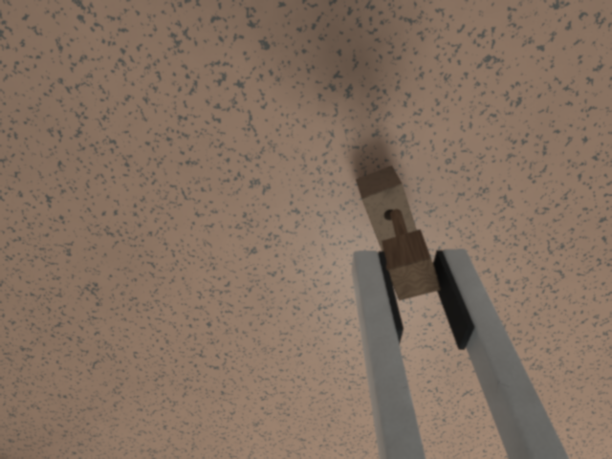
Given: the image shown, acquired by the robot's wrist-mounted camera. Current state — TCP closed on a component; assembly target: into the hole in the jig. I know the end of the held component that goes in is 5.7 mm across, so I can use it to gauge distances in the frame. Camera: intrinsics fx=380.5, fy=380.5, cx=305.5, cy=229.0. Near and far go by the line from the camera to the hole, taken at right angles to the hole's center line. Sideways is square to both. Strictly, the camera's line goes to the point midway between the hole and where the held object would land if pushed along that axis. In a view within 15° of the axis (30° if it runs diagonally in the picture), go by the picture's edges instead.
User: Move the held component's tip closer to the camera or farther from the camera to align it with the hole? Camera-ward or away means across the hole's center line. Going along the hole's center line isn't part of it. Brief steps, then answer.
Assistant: Tip at (396, 214), hole at (390, 214)
Gap along the axis ≈ 10.8 mm
Pushed straight in, it lands at (391, 204)
Its miss has a component of 9.1 px closer to the camera
Scale that way ≈ 1.62 px/mm
Offset = 9.1 / 1.62 = 5.6 mm
=> Farther
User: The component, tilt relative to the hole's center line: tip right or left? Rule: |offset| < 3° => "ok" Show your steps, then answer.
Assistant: Tip at (396, 214)
50 mm back along its center line: (413, 275)
If it were straight, that would be at (424, 275)
The difference has a component of 10.1 px left
At about 2.64 px/mm, that's 10.1 / 2.64 = 3.8 mm
Its rear end leans asin(3.8 / 50) = 4° that way, so its tip points right
=> Right
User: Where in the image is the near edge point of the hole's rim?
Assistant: (387, 209)
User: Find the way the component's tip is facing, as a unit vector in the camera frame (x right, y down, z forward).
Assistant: [0.07, -0.51, 0.86]
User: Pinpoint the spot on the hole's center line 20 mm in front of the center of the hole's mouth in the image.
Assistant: (398, 234)
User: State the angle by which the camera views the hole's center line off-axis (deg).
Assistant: 32°
